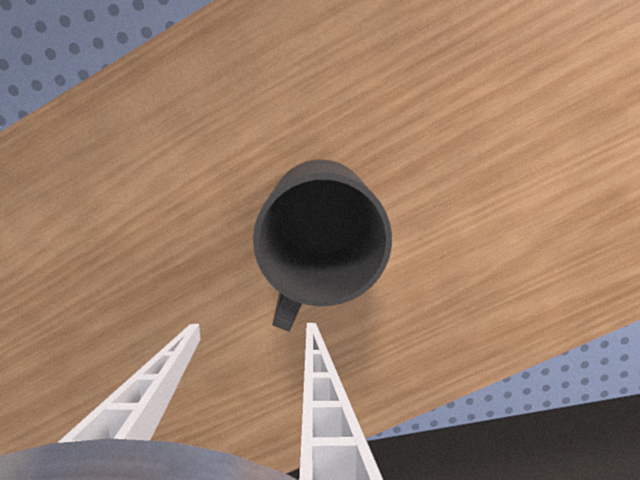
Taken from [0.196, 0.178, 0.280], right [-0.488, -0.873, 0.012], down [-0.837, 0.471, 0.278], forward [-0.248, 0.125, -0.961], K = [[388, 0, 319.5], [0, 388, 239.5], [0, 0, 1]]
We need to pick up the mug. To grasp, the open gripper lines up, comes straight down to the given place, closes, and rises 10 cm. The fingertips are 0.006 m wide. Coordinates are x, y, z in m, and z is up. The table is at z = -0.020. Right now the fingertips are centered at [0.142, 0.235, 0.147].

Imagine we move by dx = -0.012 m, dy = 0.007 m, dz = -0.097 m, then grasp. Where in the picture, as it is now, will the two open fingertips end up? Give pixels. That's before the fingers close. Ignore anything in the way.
[244, 273] and [309, 273]

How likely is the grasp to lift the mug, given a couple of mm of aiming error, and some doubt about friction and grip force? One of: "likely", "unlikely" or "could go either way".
likely

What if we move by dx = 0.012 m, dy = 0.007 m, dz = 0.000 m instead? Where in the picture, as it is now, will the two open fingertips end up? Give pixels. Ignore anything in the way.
[165, 316] and [274, 315]

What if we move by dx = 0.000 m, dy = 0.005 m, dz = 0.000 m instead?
[189, 337] and [296, 336]

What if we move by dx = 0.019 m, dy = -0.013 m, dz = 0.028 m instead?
[171, 310] and [310, 309]

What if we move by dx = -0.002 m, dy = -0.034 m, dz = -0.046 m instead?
[286, 256] and [370, 255]

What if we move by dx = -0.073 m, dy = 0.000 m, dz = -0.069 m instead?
[300, 367] and [369, 367]

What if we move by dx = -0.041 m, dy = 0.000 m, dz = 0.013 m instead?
[251, 433] and [360, 432]

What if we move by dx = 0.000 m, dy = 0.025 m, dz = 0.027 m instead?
[111, 408] and [239, 406]

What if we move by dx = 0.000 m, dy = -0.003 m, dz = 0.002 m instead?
[205, 330] and [314, 329]
